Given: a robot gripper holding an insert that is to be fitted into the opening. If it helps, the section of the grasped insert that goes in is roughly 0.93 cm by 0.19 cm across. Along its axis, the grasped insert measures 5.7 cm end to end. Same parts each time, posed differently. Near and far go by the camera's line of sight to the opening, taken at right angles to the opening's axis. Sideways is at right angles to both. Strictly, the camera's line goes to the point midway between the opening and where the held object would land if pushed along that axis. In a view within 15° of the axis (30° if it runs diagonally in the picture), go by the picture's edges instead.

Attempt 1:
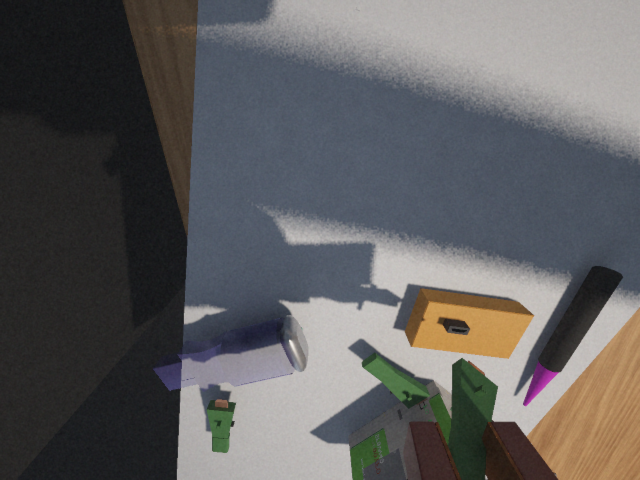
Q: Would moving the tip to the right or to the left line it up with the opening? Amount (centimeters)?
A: 0.35 cm right

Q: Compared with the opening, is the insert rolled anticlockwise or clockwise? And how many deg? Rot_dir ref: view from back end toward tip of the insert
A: 18 deg clockwise

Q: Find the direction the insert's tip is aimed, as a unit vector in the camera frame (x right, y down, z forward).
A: [0.53, -0.33, 0.78]

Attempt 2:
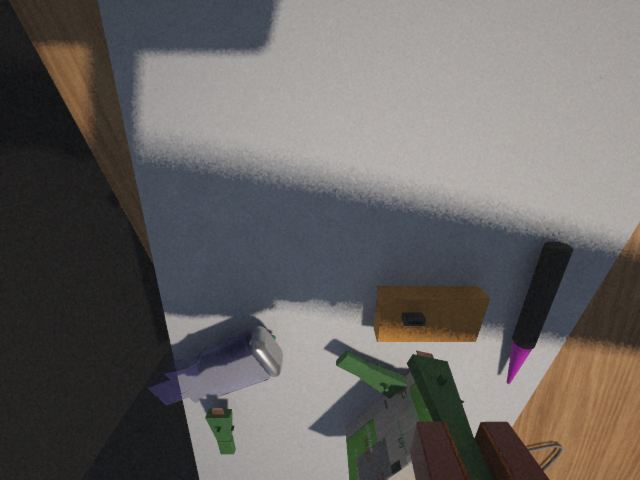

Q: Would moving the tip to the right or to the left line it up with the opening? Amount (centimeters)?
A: 0.29 cm right

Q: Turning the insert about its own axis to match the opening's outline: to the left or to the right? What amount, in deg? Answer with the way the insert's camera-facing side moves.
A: 16 deg left

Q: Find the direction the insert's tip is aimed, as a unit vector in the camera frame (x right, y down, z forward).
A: [0.01, -0.46, 0.89]

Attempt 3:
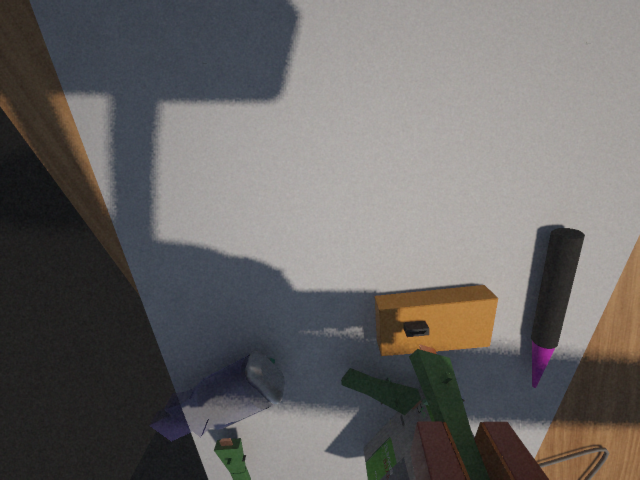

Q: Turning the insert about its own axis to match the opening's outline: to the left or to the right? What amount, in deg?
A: 30 deg left

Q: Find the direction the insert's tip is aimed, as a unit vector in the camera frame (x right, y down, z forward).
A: [0.02, -0.56, 0.82]

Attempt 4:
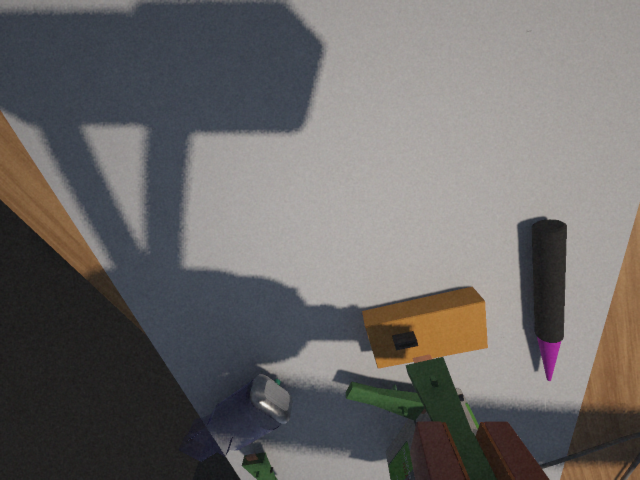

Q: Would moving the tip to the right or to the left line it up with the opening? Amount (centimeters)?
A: 0.51 cm left

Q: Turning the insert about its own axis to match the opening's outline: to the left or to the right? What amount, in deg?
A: 1 deg right

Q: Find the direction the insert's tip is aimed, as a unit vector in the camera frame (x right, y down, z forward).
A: [0.00, -0.39, 0.92]

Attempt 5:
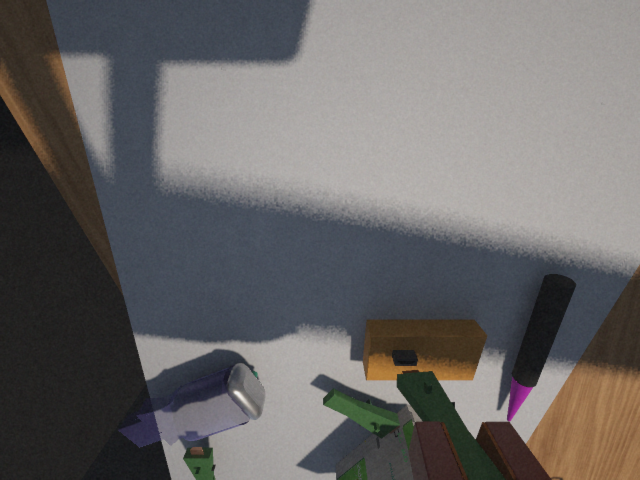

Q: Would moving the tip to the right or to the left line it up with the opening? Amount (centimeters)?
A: 0.00 cm

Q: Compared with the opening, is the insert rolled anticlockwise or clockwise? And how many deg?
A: 0 deg

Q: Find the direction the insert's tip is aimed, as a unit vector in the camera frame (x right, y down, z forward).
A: [-0.11, -0.17, 0.98]

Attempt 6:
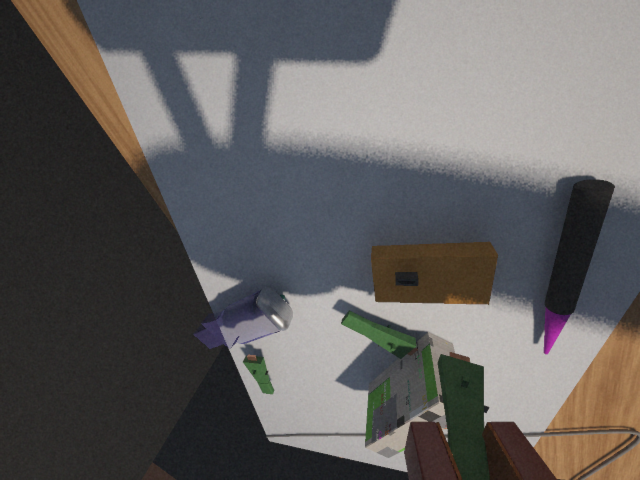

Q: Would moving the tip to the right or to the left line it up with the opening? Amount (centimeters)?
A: 1.94 cm left

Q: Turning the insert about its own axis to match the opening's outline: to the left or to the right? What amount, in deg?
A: 10 deg left

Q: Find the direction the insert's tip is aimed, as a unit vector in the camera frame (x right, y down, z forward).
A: [0.36, -0.47, 0.81]

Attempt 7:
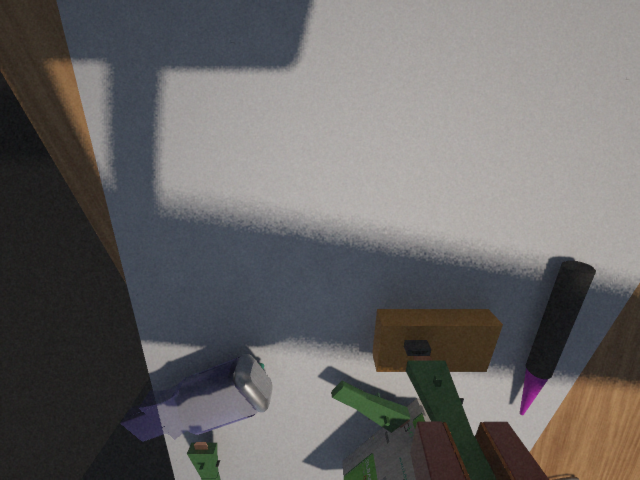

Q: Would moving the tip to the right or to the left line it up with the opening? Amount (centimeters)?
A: 0.00 cm

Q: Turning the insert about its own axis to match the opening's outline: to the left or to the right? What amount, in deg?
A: 0 deg

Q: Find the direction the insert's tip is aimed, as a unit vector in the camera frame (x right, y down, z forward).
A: [0.00, -0.39, 0.92]
